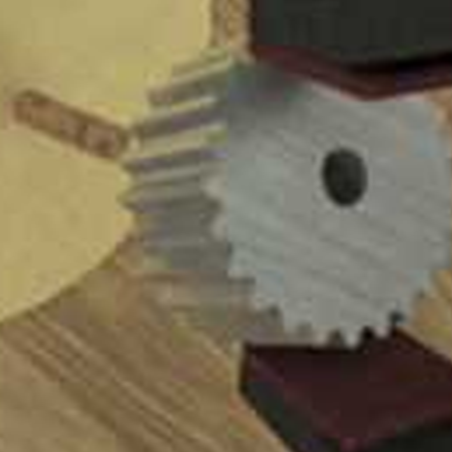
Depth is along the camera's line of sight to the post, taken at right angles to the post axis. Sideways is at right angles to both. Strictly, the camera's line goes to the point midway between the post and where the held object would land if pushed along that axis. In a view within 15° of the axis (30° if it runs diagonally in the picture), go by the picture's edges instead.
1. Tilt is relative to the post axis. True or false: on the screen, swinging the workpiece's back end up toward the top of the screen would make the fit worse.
True
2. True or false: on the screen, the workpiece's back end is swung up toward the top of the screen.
True
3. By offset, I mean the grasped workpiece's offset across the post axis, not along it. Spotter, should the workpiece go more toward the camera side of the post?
Yes
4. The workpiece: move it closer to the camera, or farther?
Closer
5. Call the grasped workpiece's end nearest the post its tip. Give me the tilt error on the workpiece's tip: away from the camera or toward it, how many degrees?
Away from the camera, 12°
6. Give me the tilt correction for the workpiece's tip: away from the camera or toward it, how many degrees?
Toward the camera, 12°
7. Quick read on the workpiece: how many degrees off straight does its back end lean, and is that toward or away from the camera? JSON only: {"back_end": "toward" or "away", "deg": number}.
{"back_end": "toward", "deg": 12}
